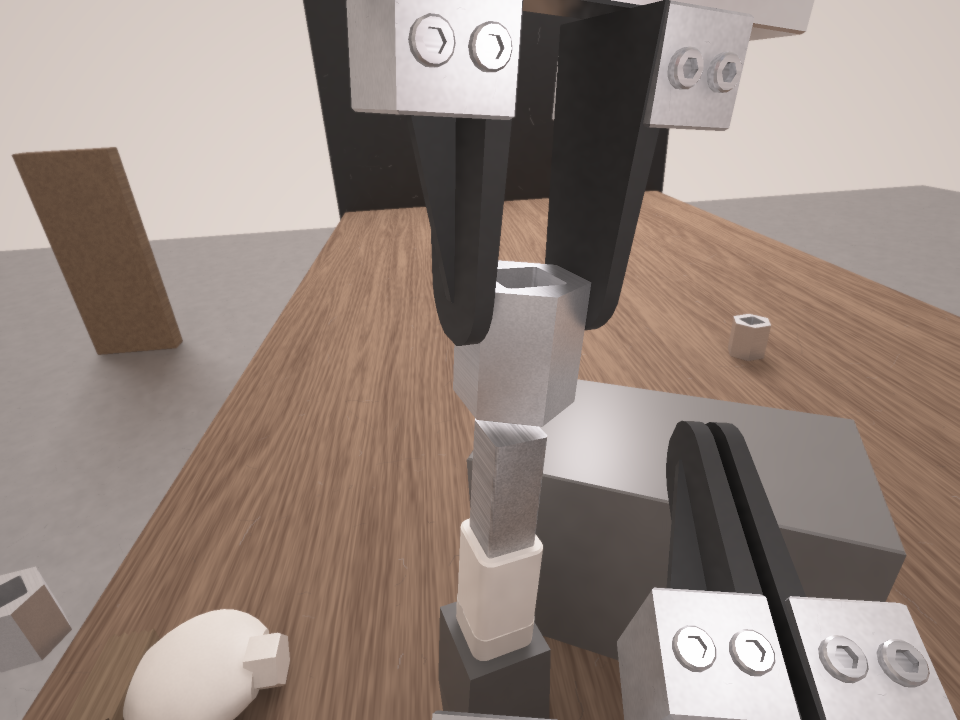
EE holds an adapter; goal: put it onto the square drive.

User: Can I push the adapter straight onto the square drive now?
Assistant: Yes. It's lined up and straight, so guide it straight on.

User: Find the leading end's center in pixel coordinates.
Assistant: (512, 396)

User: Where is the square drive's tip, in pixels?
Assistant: (510, 427)

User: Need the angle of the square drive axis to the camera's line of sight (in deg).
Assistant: 58°

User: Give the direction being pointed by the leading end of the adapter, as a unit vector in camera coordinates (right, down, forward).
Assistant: [-0.05, 0.91, 0.42]

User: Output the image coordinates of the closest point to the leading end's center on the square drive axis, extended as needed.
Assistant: (512, 396)

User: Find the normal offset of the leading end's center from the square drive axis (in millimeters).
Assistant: 0.0 mm
